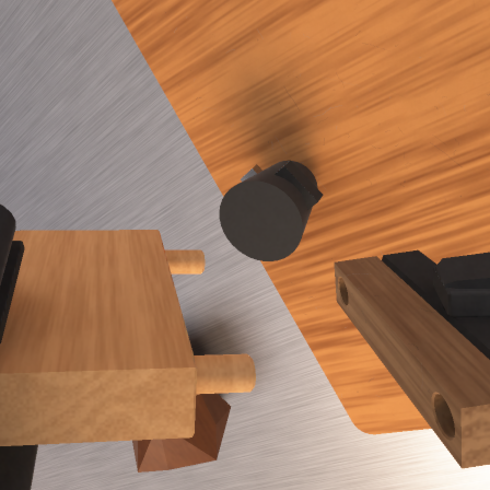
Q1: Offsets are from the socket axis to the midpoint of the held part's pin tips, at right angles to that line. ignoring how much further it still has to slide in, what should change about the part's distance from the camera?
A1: make it farther
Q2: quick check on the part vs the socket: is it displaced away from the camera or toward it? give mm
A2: toward the camera, 7.5 mm
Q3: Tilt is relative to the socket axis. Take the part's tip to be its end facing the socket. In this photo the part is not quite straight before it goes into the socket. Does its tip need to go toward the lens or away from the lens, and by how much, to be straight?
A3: Toward the lens, 7.4°
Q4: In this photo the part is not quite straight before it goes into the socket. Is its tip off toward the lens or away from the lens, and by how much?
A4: Away from the lens, 7.4°
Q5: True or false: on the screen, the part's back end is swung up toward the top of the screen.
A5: True
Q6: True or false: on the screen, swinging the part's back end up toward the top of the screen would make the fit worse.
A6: True
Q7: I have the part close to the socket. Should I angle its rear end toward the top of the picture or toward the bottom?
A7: Bottom
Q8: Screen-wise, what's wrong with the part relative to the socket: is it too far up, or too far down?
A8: It's too far up on the screen.
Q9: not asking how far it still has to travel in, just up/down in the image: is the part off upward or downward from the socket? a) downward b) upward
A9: b
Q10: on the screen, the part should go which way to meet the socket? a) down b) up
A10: a
